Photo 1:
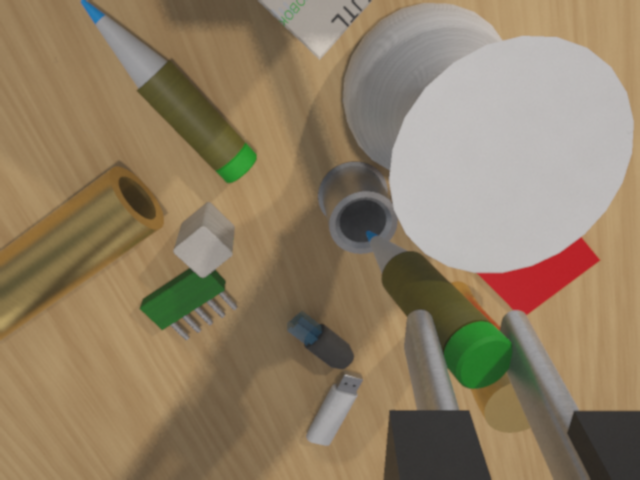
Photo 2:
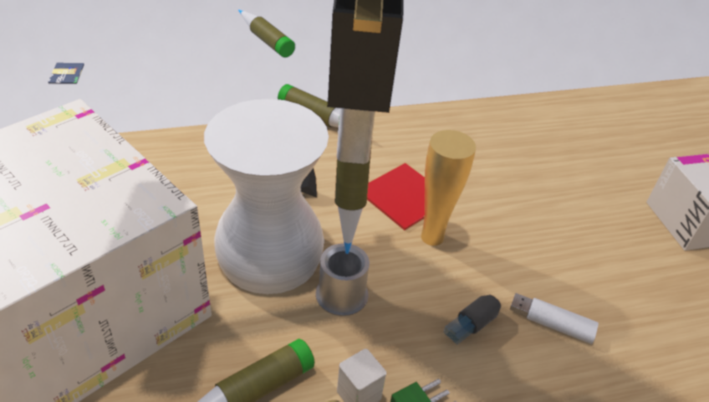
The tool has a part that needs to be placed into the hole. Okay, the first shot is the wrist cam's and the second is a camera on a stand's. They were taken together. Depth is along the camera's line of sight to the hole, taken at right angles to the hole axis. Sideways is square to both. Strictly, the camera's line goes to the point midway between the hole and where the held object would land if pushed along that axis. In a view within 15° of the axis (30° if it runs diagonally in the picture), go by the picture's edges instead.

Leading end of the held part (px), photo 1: [368, 232]
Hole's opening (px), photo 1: [363, 223]
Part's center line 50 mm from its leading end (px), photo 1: [422, 292]
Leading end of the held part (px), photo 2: [347, 252]
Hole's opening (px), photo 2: [344, 261]
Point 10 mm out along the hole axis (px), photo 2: [345, 250]
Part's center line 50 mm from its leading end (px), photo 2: [352, 181]
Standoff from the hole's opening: 7.2 mm
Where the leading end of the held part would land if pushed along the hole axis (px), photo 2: [346, 260]
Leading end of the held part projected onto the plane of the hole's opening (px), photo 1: [365, 225]

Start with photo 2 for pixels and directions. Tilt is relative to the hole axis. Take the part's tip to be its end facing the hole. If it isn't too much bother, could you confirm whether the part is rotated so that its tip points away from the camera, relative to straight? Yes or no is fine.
No

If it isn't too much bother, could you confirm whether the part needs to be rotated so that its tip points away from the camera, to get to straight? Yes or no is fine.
Yes

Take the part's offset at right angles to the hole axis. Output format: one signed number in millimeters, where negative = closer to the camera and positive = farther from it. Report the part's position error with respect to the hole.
0.7

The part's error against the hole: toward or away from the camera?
Away

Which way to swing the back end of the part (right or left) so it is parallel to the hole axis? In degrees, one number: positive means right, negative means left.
1
